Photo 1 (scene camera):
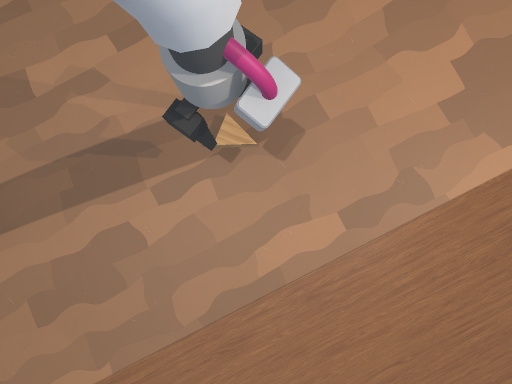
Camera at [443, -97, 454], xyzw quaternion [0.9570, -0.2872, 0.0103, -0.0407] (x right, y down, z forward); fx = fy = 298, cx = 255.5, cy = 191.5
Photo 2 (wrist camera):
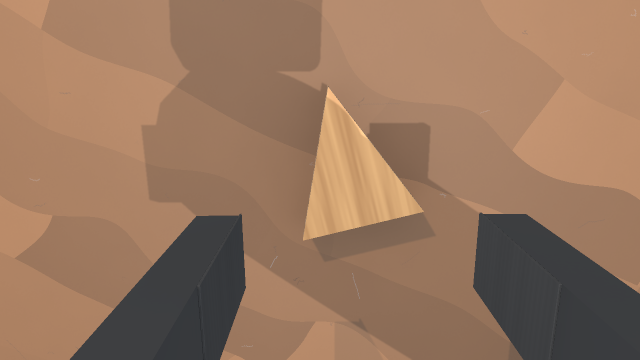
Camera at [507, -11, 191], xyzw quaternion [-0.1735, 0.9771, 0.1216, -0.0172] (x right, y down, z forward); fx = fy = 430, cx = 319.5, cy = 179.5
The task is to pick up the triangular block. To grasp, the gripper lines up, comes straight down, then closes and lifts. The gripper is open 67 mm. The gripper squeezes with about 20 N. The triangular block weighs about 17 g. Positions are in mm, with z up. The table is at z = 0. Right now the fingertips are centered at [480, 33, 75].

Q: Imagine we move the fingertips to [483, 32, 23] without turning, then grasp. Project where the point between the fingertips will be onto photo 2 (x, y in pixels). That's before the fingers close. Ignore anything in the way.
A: [342, 193]

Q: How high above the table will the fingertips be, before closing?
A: 23 mm

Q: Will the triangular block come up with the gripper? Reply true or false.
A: false
